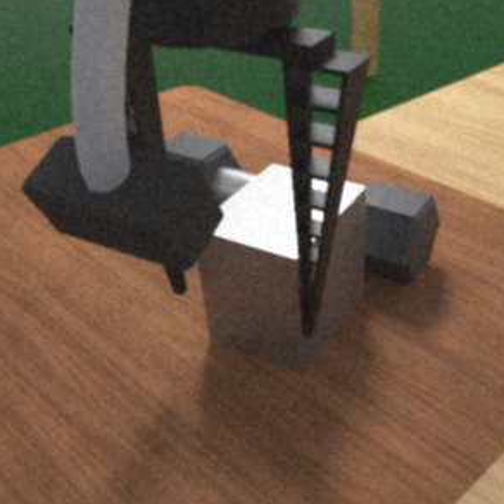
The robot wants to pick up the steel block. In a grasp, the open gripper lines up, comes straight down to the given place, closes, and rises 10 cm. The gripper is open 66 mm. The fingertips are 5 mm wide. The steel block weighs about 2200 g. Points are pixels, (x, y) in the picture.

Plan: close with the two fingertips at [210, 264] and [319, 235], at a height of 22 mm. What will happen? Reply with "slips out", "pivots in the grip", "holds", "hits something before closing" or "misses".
slips out
